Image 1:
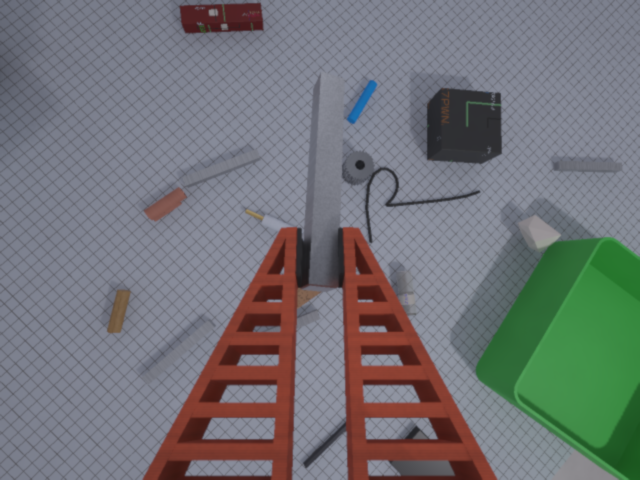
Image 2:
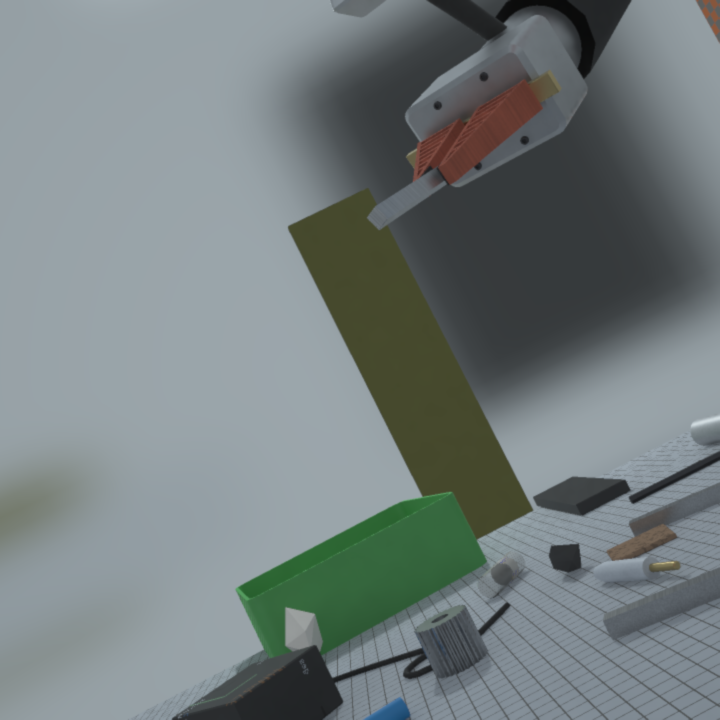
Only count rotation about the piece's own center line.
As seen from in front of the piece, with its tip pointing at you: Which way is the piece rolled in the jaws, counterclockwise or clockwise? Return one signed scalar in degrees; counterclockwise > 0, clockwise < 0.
19
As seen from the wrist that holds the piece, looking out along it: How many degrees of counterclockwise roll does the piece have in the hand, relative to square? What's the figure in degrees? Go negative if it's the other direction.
-19
